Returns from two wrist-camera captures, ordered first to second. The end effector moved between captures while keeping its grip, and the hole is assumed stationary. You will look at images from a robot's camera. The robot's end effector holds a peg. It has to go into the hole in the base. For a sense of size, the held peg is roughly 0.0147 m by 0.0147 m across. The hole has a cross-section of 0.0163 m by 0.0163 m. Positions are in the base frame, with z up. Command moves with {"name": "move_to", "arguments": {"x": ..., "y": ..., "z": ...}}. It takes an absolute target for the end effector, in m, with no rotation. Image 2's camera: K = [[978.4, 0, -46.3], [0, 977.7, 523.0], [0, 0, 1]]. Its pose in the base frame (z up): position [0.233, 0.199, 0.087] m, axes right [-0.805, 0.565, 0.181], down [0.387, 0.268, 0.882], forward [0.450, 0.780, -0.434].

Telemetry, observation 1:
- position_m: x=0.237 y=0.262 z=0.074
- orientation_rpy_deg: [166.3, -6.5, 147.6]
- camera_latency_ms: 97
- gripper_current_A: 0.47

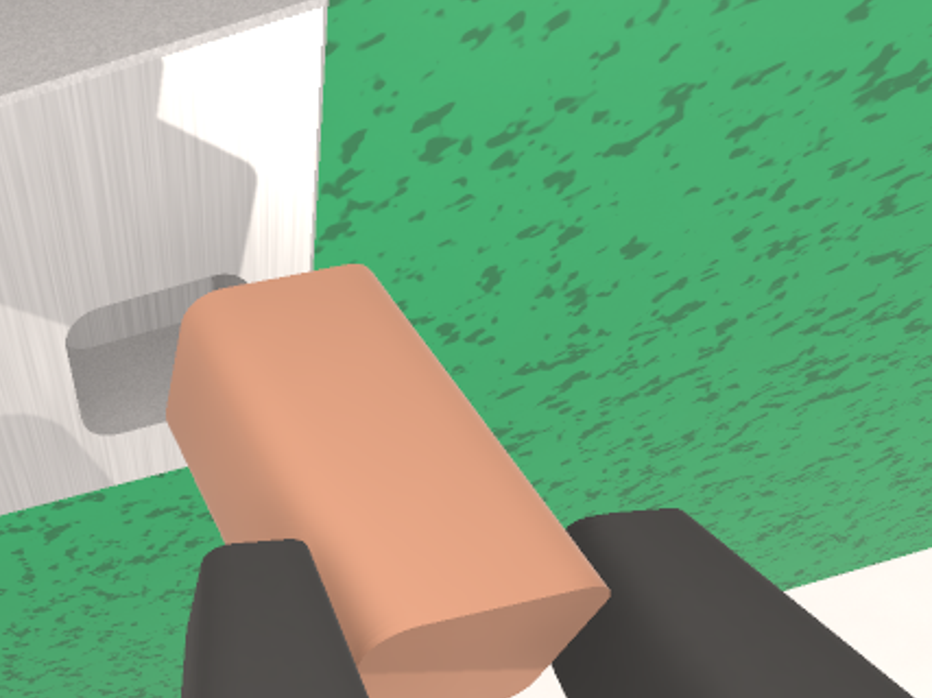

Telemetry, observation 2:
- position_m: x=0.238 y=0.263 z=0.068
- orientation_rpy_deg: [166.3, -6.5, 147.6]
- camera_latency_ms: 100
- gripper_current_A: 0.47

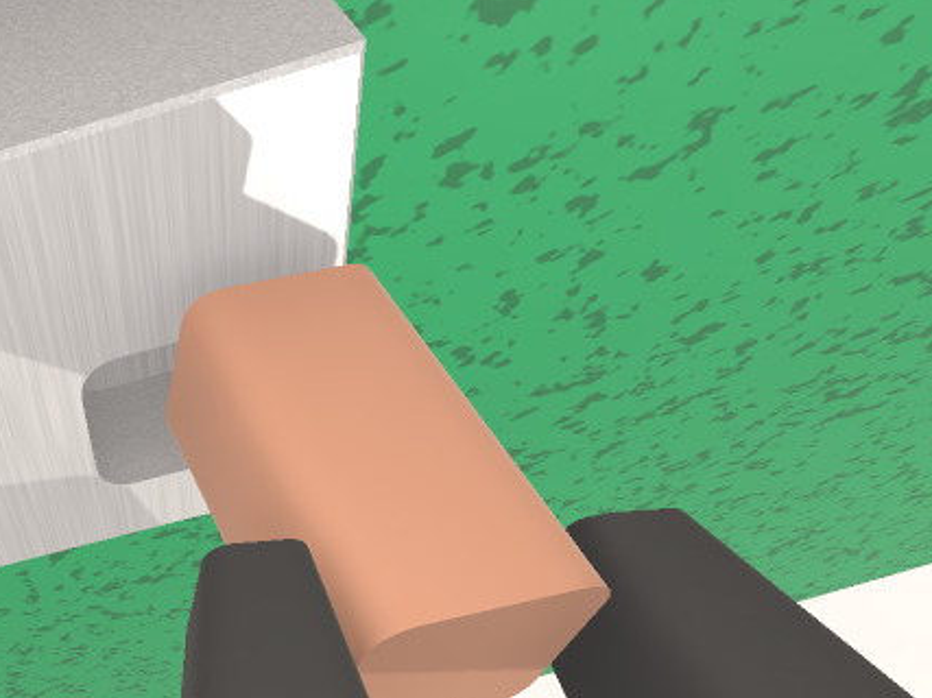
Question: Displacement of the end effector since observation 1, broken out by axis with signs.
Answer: x=0.001 y=0.001 z=-0.006

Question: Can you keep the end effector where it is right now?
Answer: {"name": "move_to", "arguments": {"x": 0.238, "y": 0.263, "z": 0.068}}
